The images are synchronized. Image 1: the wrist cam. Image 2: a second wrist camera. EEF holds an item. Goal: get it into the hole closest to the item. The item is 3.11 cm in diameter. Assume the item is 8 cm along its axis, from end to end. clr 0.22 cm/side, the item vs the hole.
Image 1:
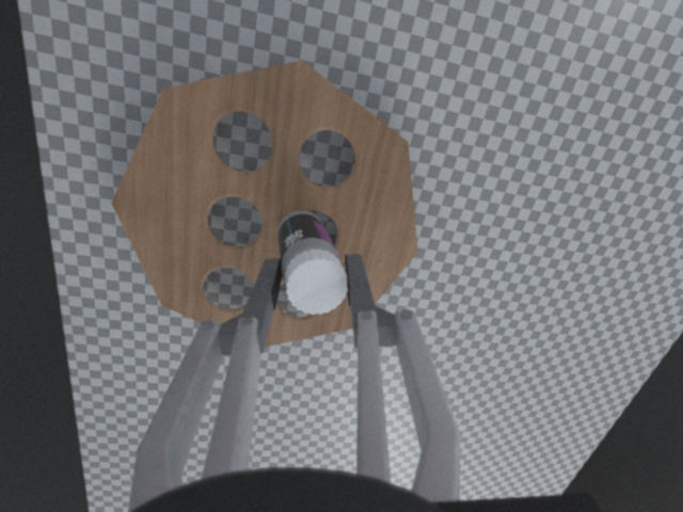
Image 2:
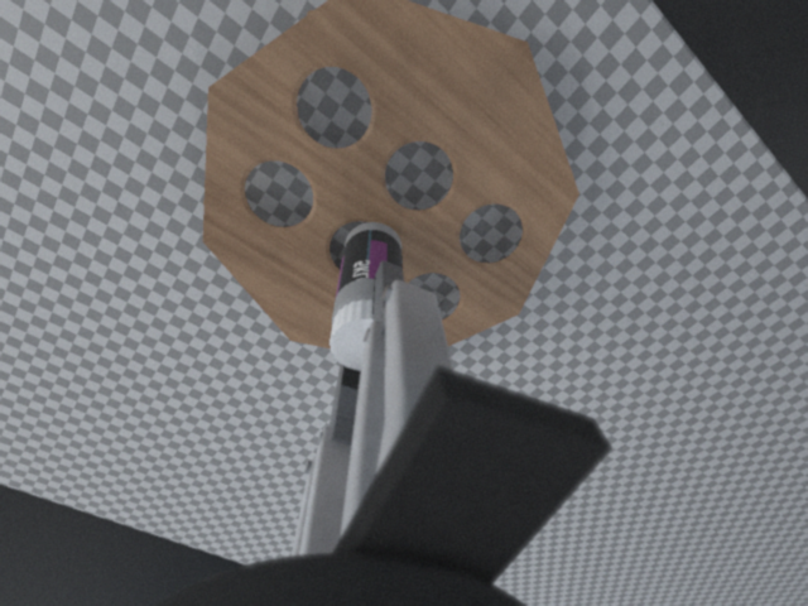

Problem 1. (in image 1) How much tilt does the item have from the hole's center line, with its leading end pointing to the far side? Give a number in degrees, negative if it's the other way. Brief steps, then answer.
Leading end at (300, 232)
50 mm back along its center line: (309, 262)
If it were straight, that would be at (300, 265)
The difference has a component of 3.3 px to the near side
At about 1.64 px/mm, that's 3.3 / 1.64 = 2.0 mm
Its rear end leans asin(2.0 / 50) = 2° that way, so its leading end points to the far side
So: +2
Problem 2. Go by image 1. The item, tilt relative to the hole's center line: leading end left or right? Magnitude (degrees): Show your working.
Leading end at (300, 232)
50 mm back along its center line: (309, 262)
If it were straight, that would be at (300, 265)
The difference has a component of 9.3 px right
At about 1.85 px/mm, that's 9.3 / 1.85 = 5.0 mm
Its rear end leans asin(5.0 / 50) = 6° that way, so its leading end points left
So: 6° left
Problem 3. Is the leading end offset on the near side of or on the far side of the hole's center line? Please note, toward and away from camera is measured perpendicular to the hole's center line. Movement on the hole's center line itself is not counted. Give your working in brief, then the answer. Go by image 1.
Image 1: leading end at (300, 232), hole at (312, 235)
Image 2: leading end at (373, 246), hole at (360, 251)
Let g be the gap along the axis, d the offset away from image 1's camera, and s the offset to the right in image 1
s ≈ -7.9 mm
In image 1 it looks -2.9 mm out along the axis: 0.38 g + 0.92 d + 0.04 s = -2.9
In image 2 it looks -3.9 mm out along the axis: 0.42 g - 0.25 d + 0.87 s = -3.9
Solving: g = 4.3 mm, d = -4.6 mm
So: Near side
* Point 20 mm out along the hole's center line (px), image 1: (313, 247)
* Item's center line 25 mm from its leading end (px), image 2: (372, 271)
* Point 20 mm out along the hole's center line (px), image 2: (358, 267)
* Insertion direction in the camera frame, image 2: [-0.02, -0.52, 0.85]
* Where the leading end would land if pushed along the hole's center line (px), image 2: (373, 243)
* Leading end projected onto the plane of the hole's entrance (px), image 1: (300, 229)
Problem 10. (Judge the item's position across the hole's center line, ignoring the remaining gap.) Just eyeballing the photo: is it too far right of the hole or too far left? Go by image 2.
It's too far right.
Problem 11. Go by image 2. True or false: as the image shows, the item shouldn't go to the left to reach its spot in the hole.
False
